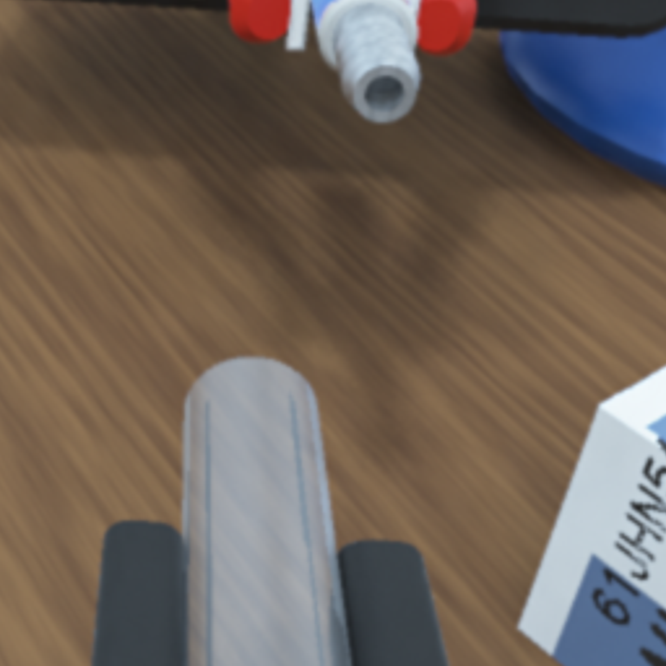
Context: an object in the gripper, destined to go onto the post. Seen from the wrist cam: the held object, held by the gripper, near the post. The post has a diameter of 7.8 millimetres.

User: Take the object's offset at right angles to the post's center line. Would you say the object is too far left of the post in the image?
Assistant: Yes

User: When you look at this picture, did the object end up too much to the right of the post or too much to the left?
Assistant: left

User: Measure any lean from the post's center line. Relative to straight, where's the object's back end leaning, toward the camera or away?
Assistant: It's leaning toward the camera.

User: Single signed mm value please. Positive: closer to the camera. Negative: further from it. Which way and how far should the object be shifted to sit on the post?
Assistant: 18
